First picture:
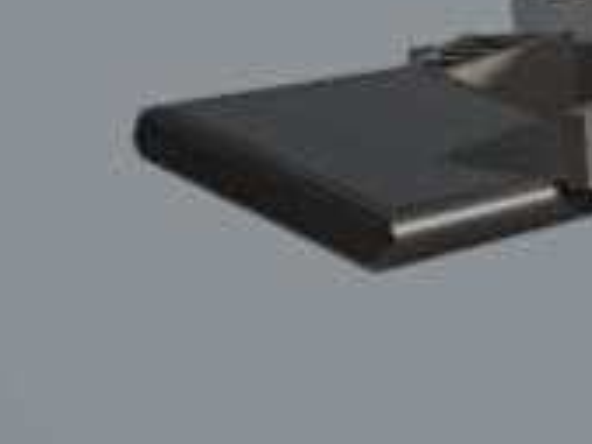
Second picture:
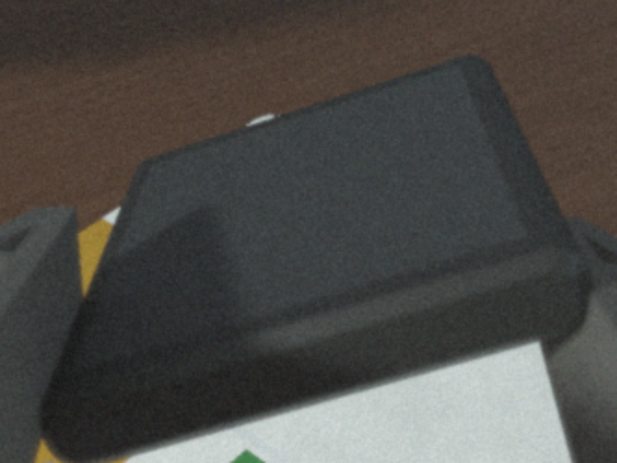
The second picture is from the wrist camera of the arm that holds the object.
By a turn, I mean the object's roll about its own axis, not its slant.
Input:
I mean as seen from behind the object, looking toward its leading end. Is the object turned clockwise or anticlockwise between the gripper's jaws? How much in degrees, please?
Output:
anticlockwise, 20 degrees
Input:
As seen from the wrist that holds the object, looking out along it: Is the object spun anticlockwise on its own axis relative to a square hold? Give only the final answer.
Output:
yes
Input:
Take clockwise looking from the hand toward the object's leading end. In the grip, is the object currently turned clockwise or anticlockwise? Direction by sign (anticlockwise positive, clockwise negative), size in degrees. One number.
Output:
20
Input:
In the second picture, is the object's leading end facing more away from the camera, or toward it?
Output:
away
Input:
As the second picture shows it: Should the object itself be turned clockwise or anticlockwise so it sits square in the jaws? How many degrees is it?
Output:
clockwise, 20 degrees
